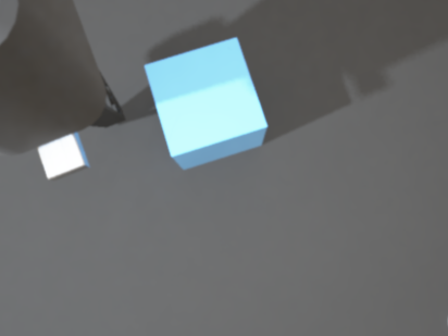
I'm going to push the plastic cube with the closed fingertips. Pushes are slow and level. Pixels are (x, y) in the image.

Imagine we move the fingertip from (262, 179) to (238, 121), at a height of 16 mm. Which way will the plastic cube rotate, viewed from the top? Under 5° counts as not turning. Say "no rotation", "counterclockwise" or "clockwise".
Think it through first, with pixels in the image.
In the image, it goes mostly up.
The center of mass is at (208, 108).
The push's line passes right of the center of mass.
Pushing up, right of the center of mass, turns it counterclockwise.
Answer: counterclockwise
